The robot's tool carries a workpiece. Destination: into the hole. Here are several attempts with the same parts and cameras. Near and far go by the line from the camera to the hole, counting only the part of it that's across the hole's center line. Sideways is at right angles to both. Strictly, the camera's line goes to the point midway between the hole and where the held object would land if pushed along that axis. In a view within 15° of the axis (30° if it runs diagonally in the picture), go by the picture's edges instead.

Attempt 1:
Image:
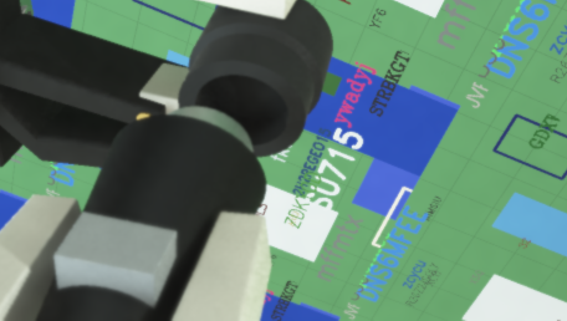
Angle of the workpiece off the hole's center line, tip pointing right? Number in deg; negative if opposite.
3
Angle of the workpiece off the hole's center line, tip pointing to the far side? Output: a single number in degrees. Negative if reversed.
-1
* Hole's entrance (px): (242, 111)
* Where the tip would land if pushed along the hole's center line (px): (222, 105)

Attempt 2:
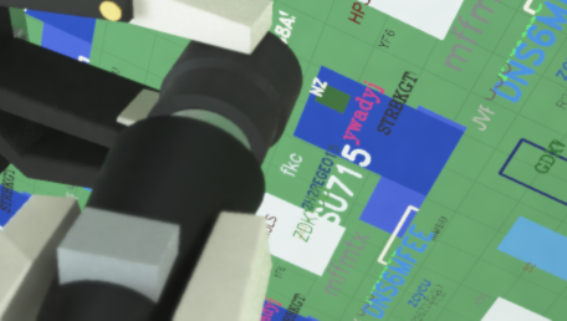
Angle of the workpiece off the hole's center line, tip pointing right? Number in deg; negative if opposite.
0
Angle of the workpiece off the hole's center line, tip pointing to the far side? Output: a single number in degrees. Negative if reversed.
2
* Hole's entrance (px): (204, 142)
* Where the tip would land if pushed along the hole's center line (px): (225, 107)

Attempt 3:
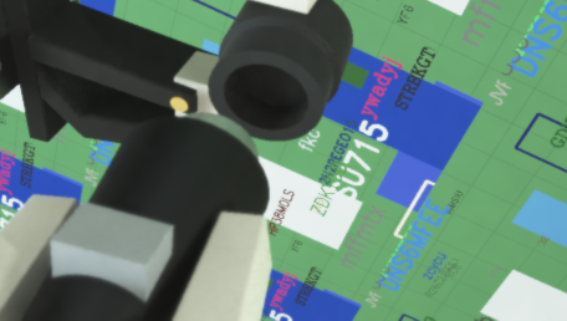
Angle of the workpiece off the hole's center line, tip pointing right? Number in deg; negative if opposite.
5
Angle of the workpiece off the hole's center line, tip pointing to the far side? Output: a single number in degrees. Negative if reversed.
3
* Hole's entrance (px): (266, 98)
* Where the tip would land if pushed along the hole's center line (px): (249, 79)

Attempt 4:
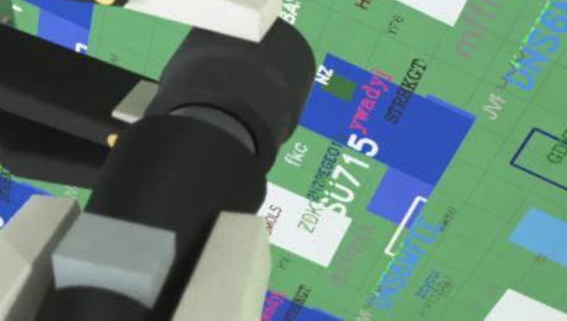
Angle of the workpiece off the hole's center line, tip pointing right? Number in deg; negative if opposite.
1
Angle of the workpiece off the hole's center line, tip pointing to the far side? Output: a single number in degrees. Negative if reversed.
-1
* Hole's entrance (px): (209, 140)
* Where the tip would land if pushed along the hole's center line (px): (208, 140)

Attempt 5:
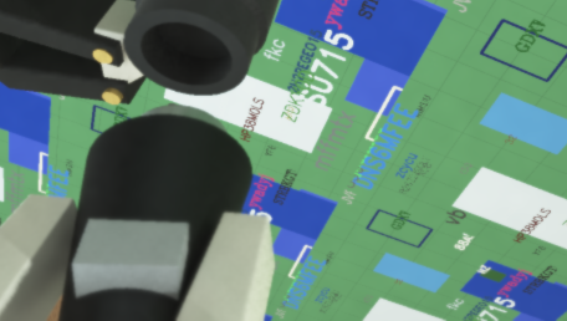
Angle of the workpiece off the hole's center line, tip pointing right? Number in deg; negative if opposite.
-4
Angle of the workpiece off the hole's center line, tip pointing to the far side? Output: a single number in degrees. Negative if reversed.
11
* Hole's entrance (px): (186, 55)
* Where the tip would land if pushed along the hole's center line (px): (212, 59)

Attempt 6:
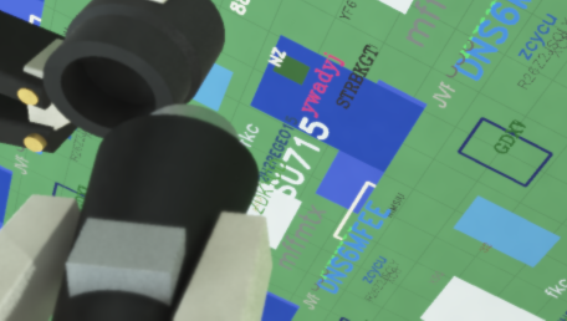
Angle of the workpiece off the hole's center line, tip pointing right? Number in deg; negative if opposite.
-6
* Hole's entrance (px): (108, 94)
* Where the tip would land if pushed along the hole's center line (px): (208, 109)

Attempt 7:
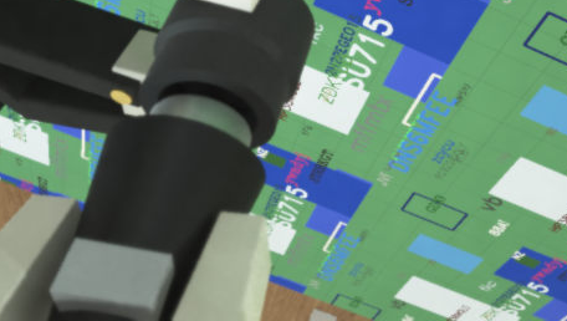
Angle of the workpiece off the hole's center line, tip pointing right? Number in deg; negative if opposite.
0
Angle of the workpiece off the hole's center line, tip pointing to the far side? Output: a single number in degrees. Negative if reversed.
0
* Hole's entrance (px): (208, 112)
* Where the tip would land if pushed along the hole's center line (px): (208, 112)

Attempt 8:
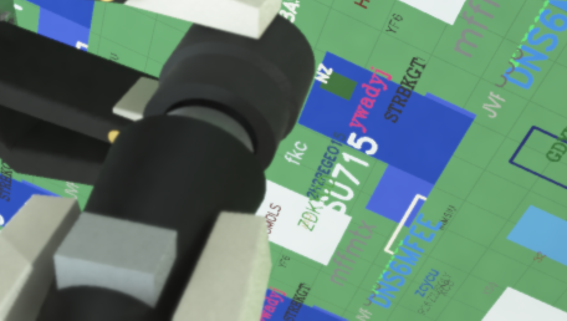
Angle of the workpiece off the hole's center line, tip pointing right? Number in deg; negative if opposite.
0
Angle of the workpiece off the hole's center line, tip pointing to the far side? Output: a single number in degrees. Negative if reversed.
0
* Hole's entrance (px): (209, 136)
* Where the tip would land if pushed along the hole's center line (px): (209, 136)
